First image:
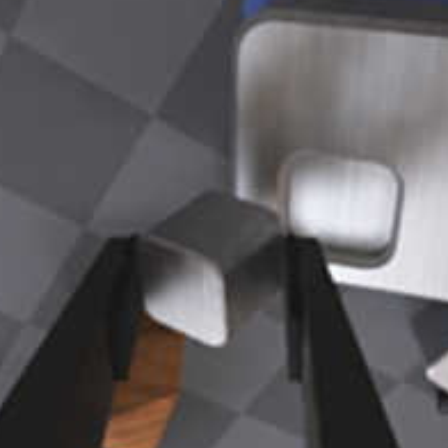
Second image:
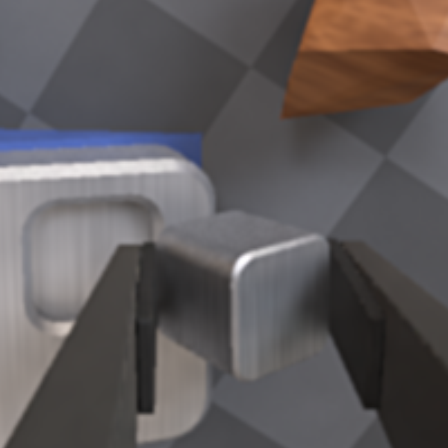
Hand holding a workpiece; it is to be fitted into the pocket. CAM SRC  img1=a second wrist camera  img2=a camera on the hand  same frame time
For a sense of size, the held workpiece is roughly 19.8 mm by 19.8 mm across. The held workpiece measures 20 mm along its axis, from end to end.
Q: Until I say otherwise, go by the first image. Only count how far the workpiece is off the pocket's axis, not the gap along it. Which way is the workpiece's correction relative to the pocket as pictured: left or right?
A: Right
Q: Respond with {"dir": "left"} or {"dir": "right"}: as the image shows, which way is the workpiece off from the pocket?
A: {"dir": "left"}
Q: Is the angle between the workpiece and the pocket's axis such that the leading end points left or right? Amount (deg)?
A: 18° right
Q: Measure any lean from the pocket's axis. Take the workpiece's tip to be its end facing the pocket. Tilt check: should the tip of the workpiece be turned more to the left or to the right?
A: left
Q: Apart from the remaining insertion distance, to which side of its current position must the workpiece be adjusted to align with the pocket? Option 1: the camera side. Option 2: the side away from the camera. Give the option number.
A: 1
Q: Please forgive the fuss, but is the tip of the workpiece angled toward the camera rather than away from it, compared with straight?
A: Yes
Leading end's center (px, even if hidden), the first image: (244, 241)
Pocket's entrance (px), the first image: (337, 212)
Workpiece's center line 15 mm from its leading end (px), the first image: (197, 277)
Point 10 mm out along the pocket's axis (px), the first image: (328, 236)
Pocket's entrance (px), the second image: (95, 265)
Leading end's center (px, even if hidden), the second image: (202, 272)
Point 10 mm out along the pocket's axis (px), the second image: (105, 285)
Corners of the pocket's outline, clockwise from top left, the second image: (30, 209), (156, 201), (155, 316), (34, 330)
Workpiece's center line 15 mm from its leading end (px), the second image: (261, 297)
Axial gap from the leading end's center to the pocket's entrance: 13 mm
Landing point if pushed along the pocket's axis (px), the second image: (181, 247)
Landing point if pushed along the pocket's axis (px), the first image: (261, 209)
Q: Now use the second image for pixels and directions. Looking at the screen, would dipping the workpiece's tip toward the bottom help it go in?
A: No
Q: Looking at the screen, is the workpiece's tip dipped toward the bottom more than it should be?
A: Yes
